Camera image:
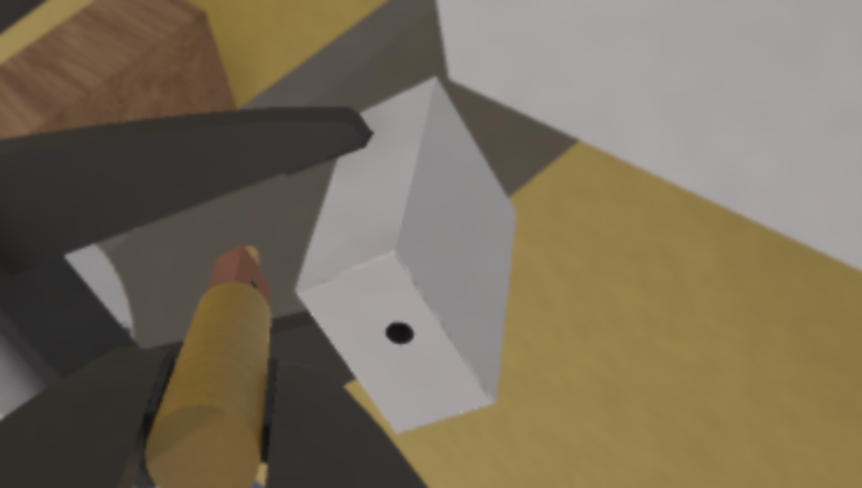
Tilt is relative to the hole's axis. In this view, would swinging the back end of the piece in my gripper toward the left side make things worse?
No
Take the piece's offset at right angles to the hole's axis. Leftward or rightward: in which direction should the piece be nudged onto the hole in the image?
Rightward
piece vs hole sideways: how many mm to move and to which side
24 mm, right
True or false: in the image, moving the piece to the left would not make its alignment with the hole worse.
False
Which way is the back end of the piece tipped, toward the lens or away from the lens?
Toward the lens
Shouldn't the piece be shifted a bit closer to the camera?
No
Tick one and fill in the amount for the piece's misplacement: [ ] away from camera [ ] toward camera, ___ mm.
Toward camera, 6 mm
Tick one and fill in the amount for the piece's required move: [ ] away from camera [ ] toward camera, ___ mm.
Away from camera, 6 mm
